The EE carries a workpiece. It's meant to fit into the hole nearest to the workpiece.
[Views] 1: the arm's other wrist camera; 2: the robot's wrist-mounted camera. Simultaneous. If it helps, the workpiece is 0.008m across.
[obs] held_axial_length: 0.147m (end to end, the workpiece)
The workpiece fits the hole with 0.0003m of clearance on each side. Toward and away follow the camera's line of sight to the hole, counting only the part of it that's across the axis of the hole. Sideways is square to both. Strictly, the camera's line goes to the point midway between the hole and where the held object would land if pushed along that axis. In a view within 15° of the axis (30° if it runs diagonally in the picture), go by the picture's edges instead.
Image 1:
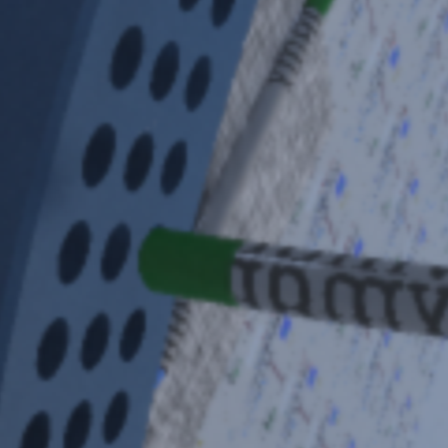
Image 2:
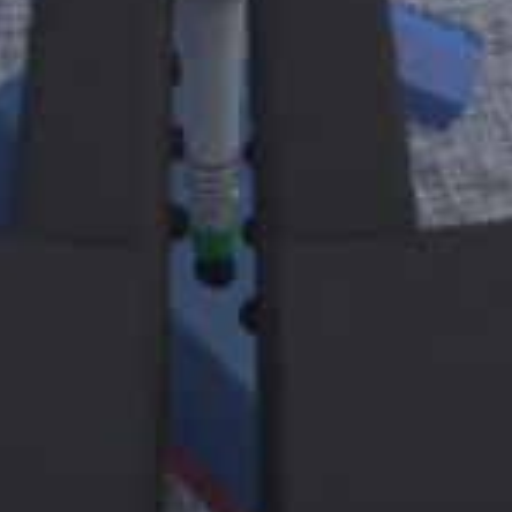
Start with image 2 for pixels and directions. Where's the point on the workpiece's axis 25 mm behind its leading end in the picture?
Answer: (211, 186)
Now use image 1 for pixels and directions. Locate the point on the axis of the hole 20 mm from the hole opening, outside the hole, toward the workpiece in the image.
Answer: (208, 306)
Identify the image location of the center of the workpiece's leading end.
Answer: (151, 258)
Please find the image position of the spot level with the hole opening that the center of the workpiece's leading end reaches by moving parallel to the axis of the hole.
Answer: (72, 226)
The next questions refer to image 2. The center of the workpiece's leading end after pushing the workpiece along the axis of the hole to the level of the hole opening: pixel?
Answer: (194, 263)
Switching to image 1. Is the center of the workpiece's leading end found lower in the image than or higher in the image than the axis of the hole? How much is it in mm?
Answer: 3.0 mm higher
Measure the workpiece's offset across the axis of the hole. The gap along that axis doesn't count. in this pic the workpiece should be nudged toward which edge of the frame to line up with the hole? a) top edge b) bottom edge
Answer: b
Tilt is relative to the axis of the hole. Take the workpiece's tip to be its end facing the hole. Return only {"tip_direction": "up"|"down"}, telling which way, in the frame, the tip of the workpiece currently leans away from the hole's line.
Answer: {"tip_direction": "down"}
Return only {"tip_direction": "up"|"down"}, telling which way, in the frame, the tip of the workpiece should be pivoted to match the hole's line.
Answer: {"tip_direction": "up"}
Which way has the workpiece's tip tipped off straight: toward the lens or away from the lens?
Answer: Away from the lens, by 14°.
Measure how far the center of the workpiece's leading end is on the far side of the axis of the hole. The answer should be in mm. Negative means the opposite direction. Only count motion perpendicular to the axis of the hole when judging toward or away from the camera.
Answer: -3.0
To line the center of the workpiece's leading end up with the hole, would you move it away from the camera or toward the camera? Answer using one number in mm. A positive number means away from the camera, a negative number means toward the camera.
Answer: +3.0
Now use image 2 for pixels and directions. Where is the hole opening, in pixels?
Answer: (215, 269)
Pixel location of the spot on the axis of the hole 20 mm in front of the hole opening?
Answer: (247, 231)
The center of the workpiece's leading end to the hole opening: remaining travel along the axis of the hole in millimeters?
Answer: 12.0 mm
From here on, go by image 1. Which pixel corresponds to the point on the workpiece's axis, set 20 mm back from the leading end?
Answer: (286, 280)
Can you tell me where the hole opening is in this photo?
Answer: (74, 252)
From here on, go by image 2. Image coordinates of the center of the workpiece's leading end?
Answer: (212, 241)
